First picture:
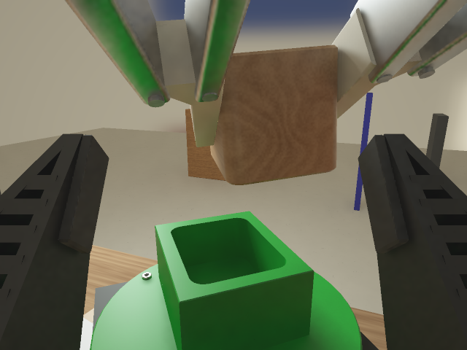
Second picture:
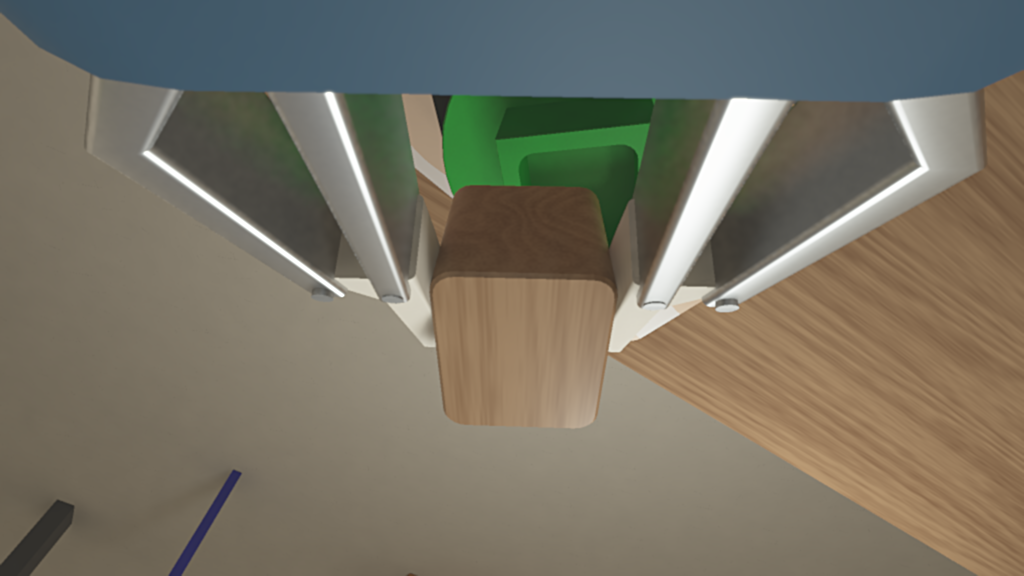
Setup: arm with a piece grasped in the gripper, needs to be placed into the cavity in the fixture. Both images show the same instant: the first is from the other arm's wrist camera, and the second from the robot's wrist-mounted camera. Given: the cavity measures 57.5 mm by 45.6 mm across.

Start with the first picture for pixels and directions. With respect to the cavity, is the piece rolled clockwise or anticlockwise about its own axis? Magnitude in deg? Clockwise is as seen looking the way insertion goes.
Clockwise, 9°
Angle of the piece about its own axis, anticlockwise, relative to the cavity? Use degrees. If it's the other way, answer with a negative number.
-9
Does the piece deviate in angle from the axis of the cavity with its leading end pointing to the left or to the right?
Right
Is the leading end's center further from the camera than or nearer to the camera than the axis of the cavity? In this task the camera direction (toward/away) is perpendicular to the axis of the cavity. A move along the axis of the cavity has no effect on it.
Nearer
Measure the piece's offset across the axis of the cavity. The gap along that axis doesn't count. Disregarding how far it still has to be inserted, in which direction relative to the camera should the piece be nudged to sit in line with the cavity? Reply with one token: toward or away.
away
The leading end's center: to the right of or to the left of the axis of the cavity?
Right
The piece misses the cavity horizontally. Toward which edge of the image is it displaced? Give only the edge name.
right
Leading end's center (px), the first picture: (265, 160)
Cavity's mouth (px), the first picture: (223, 244)
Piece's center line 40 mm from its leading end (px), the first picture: (260, 69)
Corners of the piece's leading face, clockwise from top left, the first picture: (211, 153), (289, 143), (339, 170), (230, 187)
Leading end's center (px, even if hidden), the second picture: (523, 262)
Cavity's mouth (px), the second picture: (581, 215)
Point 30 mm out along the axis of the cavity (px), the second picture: (580, 257)
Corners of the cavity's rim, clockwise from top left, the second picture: (515, 154), (638, 142), (639, 269), (535, 275)
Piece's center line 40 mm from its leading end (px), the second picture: (521, 346)
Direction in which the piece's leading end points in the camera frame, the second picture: [0.03, -0.61, 0.79]
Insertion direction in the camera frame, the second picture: [0.12, -0.62, 0.78]
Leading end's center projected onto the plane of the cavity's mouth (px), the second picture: (535, 198)
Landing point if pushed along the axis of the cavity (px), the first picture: (263, 247)
